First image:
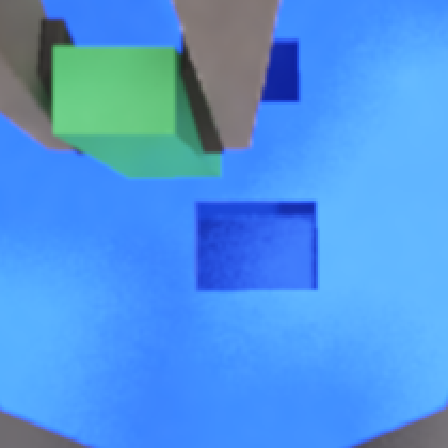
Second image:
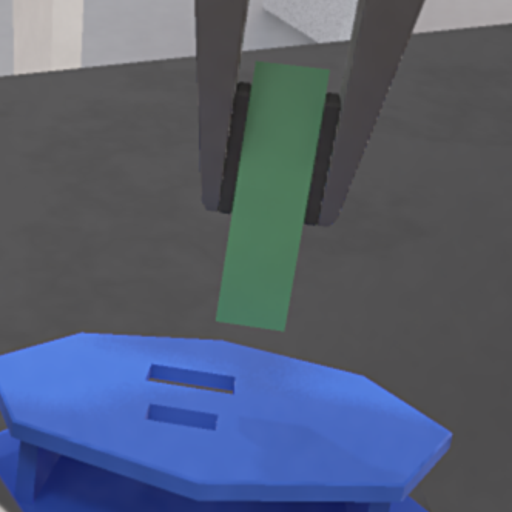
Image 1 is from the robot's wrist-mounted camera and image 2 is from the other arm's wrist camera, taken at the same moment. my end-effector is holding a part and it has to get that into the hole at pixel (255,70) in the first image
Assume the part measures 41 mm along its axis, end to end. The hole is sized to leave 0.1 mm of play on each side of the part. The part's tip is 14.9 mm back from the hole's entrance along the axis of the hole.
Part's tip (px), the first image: [174, 144]
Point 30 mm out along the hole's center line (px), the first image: [233, 23]
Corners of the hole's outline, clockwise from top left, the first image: [211, 38], [299, 38], [299, 102], [211, 102]
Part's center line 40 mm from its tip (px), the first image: [116, 92]
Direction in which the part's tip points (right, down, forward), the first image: [0.01, 0.02, 1.00]
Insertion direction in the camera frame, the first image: [0.01, 0.02, 1.00]
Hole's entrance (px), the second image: [181, 416]
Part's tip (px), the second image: [250, 320]
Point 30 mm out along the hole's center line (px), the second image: [209, 234]
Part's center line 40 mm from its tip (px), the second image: [290, 75]
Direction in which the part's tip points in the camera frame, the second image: [-0.12, 0.95, 0.27]
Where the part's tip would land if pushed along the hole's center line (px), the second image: [236, 404]
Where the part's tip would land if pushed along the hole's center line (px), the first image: [190, 158]
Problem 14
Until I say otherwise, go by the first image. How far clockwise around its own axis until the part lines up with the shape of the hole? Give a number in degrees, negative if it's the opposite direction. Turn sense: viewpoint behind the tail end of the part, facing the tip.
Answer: 0
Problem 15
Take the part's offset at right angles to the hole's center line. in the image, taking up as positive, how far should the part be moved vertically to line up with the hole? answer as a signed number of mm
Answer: +11.6 mm
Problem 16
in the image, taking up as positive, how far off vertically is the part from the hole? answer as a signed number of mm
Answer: -11.6 mm
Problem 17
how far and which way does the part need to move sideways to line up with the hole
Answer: 8.6 mm right
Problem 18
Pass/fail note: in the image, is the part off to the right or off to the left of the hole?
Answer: Off to the left
